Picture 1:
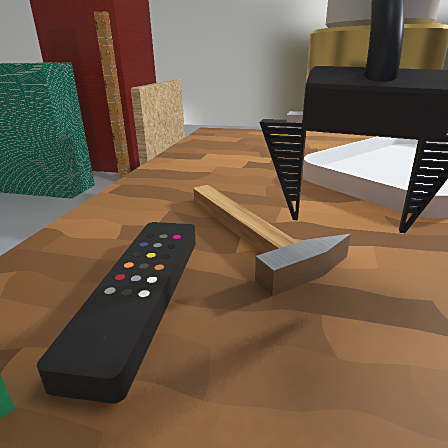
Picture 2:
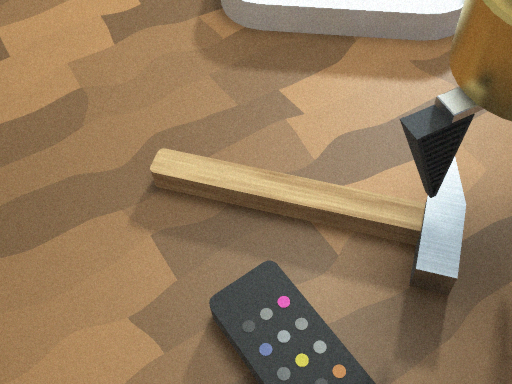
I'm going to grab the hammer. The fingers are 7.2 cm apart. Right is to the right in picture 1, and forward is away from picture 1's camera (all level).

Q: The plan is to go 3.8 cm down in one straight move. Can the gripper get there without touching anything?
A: No.
